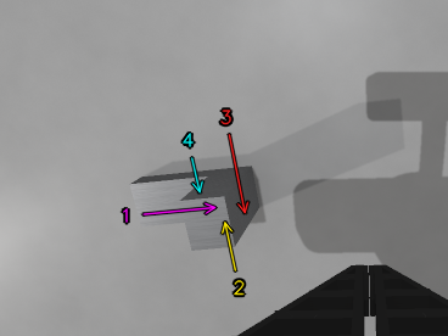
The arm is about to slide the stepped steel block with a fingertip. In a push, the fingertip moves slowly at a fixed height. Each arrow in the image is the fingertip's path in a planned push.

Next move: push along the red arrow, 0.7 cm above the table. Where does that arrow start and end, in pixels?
From (229, 134) to (244, 212)

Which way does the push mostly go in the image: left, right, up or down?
down

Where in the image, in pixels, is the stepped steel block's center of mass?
(207, 201)

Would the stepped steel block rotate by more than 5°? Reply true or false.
true
